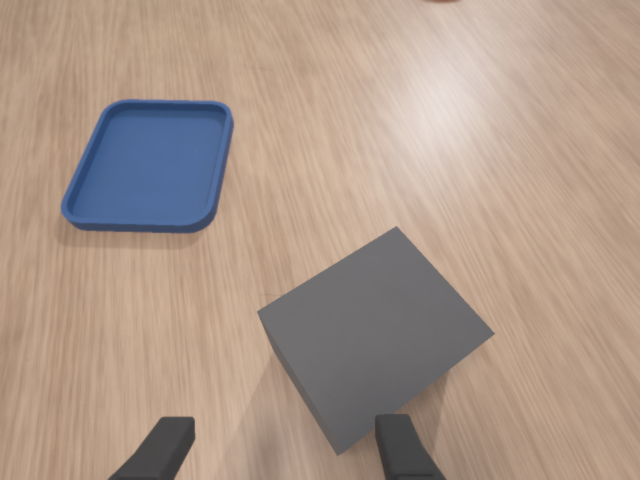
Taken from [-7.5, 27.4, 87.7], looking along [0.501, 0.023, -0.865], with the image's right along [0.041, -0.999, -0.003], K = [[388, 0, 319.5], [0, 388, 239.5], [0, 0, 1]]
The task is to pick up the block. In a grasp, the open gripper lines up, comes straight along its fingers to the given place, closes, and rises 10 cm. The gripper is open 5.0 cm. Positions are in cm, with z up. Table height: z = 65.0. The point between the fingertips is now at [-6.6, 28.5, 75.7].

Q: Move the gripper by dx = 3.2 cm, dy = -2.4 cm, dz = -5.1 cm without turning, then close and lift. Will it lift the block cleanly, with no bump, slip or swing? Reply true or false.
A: false

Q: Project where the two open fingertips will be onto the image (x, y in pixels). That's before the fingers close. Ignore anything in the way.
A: [298, 358] and [414, 356]

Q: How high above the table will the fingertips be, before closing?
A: 5.7 cm
